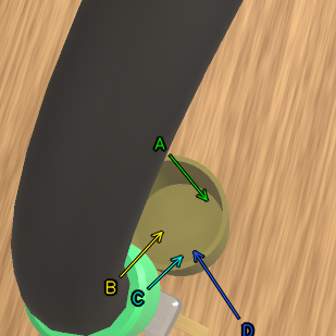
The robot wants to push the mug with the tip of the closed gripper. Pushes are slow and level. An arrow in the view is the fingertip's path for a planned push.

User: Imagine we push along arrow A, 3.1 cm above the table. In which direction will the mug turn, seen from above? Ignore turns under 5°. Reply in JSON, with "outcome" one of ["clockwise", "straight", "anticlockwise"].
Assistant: {"outcome": "clockwise"}
